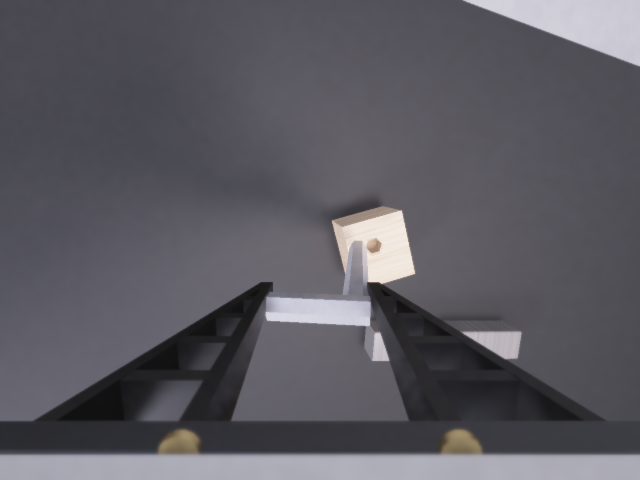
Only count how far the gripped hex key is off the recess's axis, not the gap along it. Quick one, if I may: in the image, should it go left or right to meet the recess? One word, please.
right
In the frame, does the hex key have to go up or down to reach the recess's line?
It has to go down in the frame.
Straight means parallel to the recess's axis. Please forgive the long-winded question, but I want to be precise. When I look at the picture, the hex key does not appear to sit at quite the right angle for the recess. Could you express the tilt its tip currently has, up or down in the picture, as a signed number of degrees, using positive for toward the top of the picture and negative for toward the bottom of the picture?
+4°
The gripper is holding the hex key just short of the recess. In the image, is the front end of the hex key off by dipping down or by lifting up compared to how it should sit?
up
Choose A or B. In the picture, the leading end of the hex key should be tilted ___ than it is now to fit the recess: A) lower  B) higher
A
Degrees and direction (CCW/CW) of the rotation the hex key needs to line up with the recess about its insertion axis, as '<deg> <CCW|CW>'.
15 CCW
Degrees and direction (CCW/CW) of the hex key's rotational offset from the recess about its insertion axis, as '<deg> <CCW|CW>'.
15 CW
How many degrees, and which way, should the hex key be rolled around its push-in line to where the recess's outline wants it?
15° counterclockwise.
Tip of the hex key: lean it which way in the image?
Left
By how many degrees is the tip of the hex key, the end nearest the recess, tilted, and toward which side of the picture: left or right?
15° to the right
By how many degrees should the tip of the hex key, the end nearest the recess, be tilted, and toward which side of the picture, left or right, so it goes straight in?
15° to the left
